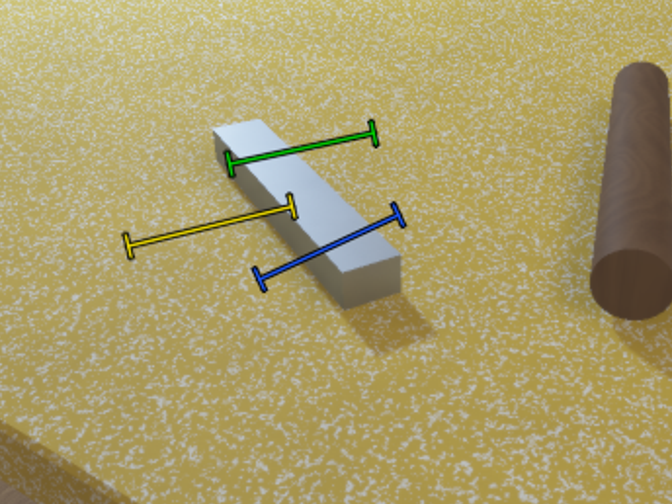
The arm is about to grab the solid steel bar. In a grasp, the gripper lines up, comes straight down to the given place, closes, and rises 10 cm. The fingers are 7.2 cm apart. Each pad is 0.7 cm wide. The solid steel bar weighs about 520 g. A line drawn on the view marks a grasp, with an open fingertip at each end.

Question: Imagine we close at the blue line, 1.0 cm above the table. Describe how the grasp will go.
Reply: It swings in the fingers, since they grip too far from its center of mass.
